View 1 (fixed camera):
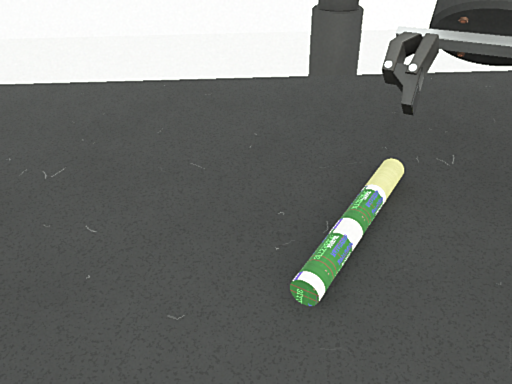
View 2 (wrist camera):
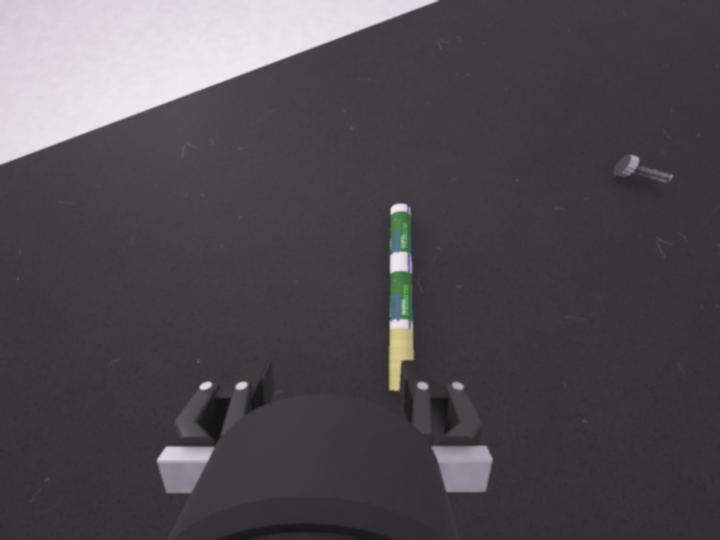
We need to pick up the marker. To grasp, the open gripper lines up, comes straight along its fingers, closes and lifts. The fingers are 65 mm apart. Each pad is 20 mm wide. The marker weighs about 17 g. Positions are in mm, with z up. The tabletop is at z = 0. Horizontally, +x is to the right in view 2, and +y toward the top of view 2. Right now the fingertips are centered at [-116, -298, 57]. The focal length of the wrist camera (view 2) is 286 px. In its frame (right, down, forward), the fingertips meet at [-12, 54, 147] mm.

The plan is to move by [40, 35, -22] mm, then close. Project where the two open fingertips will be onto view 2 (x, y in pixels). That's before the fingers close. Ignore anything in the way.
[352, 317] and [455, 318]

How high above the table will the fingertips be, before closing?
35 mm

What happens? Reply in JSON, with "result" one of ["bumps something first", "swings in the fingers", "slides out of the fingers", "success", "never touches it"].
{"result": "never touches it"}

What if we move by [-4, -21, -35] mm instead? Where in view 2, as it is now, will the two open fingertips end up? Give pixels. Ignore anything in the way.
[277, 414] and [386, 414]

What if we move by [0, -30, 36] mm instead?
[236, 464] and [418, 464]
